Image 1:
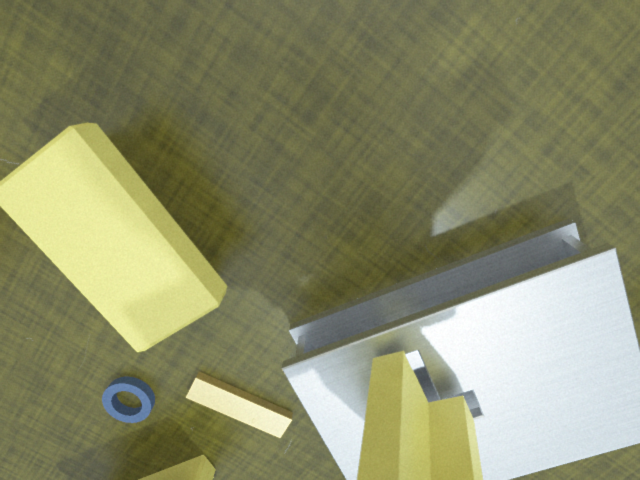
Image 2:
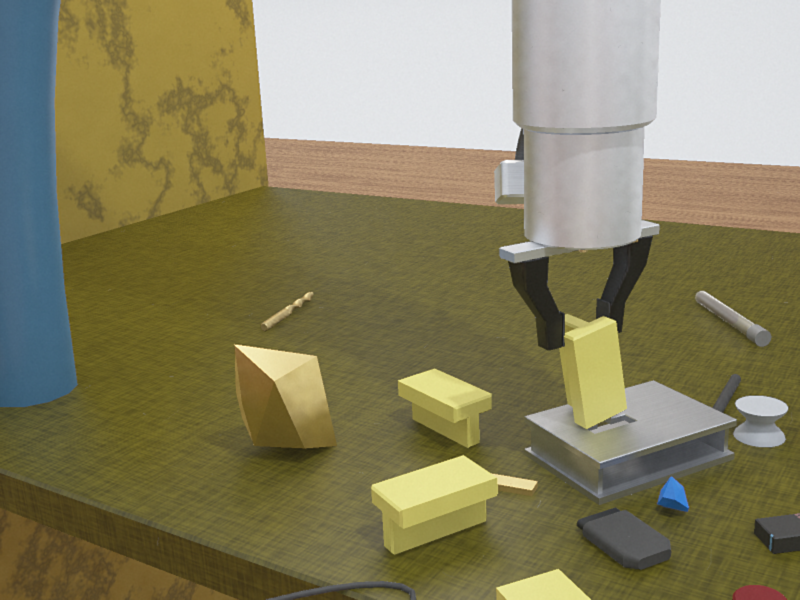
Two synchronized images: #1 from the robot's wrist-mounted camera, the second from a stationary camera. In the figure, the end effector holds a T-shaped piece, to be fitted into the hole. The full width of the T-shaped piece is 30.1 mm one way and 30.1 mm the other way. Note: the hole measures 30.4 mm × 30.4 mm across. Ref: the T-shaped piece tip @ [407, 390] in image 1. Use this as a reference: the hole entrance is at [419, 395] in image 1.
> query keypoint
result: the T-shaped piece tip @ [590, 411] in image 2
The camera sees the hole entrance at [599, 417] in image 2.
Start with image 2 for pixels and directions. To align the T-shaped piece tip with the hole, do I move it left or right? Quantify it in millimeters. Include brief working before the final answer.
Leading end at [590, 411], hole at [599, 417]
Gap along the axis ≈ 2.4 mm
Pushed straight in, it lands at [590, 415]
Its miss has a component of 8.9 px left
Scale that way ≈ 1.75 px/mm
Offset = 8.9 / 1.75 = 5.1 mm
=> right, 5.1 mm
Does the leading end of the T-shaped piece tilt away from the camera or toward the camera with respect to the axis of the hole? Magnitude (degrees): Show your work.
Leading end at [590, 411]
50 mm back along its center line: [579, 335]
If it were straight, that would be at [591, 331]
The difference has a component of 3.0 px toward the camera
At about 0.6 px/mm, that's 3.0 / 0.6 = 5.0 mm
Its rear end leans asin(5.0 / 50) = 6° that way, so its leading end points away from the camera
=> away, 6°
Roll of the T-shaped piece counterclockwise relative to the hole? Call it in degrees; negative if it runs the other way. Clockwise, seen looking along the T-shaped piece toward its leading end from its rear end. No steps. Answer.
+1
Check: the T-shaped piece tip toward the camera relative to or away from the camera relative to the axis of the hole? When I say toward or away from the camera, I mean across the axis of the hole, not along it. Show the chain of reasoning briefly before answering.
Image 2: leading end at [590, 411], hole at [599, 417]
Image 1: leading end at [407, 390], hole at [419, 395]
Let g be the gap along the axis, d the offset away from image 2's camera, and s the offset to the right in image 2
s ≈ -5.1 mm
In image 2 it looks 3.2 mm out along the axis: 0.91 g + 0.42 d = 3.2
In image 1 it looks -1.8 mm out along the axis: 0.66 g - 0.65 d + 0.38 s = -1.8
Solving: g = 2.5 mm, d = 2.3 mm
=> away
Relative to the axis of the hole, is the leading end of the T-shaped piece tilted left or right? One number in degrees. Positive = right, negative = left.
+8
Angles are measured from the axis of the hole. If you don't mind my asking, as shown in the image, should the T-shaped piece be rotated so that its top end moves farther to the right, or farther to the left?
Its top end should move 8° farther to the right.
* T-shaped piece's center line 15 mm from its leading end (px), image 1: [406, 431]
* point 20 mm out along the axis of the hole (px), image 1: [432, 447]
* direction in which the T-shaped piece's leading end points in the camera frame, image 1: [0.19, -0.41, 0.89]
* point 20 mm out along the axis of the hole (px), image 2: [599, 385]
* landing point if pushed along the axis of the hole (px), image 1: [406, 385]
